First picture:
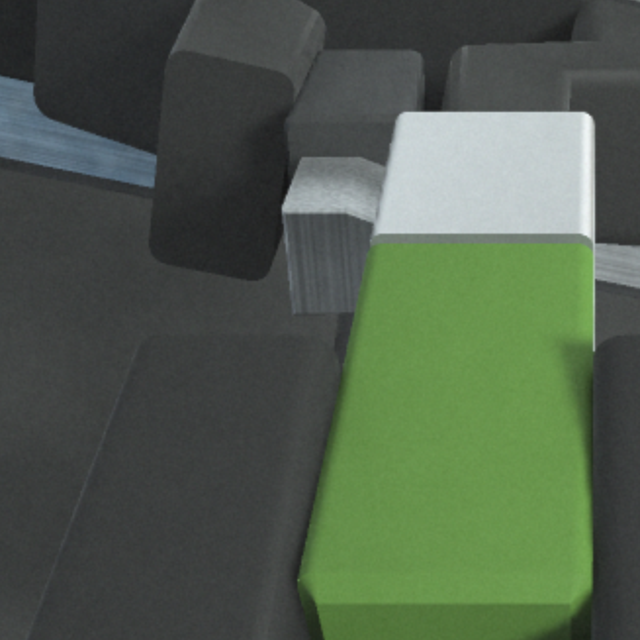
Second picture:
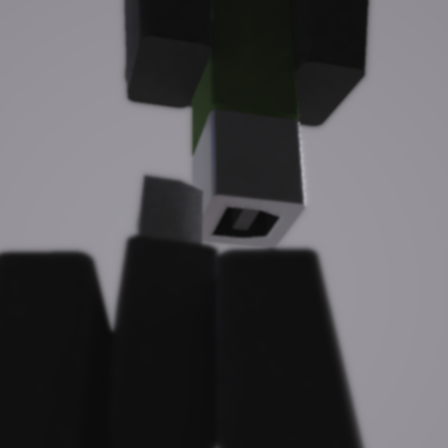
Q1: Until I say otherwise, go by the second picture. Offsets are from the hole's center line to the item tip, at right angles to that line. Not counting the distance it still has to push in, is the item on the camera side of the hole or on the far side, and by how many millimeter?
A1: On the camera side, 8.8 mm.

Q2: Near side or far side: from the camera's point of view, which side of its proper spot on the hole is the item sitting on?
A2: Near side

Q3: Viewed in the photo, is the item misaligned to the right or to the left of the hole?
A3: Left

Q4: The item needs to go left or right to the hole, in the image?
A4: Right

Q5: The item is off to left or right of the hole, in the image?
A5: Left

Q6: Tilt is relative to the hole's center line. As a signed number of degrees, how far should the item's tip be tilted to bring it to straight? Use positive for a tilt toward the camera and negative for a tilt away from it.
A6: +15.3°

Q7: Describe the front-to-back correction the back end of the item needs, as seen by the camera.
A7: Leaning away from the camera

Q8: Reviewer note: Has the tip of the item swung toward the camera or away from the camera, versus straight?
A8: The tip has swung 15.3° away from the camera.

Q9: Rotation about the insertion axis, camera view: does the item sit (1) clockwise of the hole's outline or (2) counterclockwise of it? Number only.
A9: 2

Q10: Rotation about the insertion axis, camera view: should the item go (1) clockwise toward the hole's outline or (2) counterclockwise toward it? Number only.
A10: 1

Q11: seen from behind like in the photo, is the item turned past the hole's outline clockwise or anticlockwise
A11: anticlockwise
